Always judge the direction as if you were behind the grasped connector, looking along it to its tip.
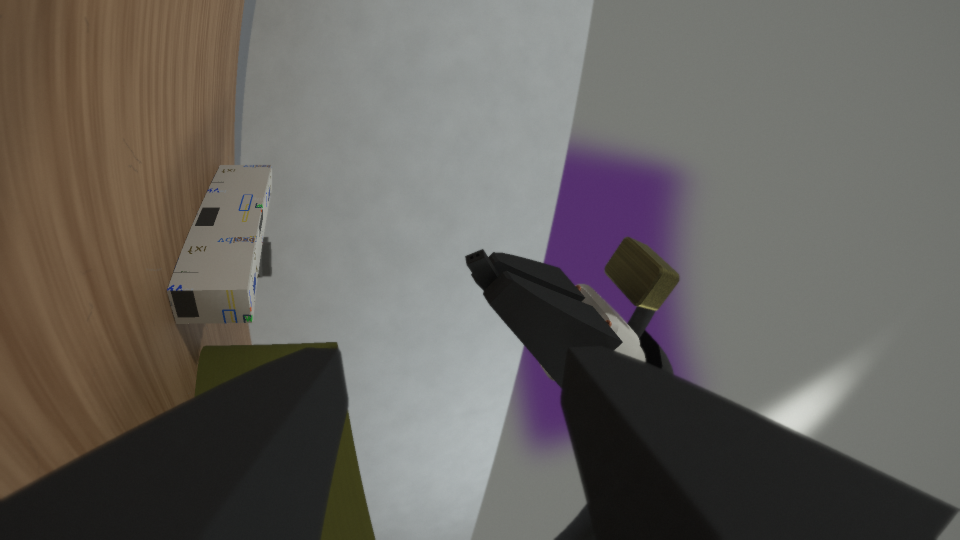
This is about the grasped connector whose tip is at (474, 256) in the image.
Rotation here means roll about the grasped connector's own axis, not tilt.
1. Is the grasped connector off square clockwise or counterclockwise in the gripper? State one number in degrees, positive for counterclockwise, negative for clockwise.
16
